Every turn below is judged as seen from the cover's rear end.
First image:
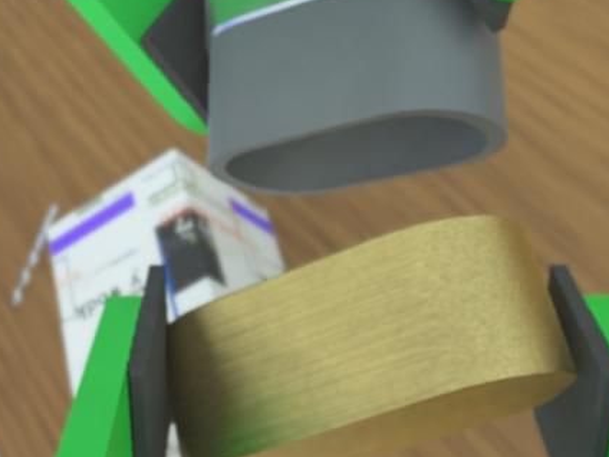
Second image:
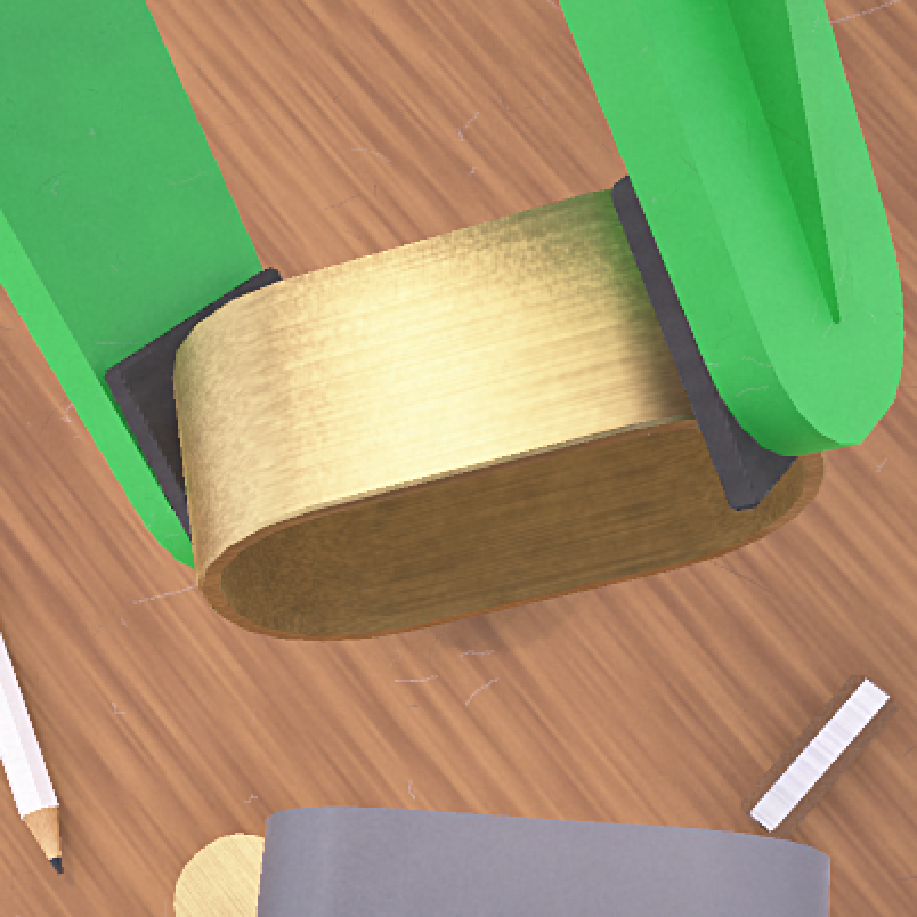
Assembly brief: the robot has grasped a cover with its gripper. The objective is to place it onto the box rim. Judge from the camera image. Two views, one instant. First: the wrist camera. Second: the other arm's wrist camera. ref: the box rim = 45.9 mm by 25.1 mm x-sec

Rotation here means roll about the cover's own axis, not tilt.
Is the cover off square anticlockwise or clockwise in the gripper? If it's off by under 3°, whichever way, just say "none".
Anticlockwise

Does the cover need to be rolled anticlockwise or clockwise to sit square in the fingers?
Clockwise
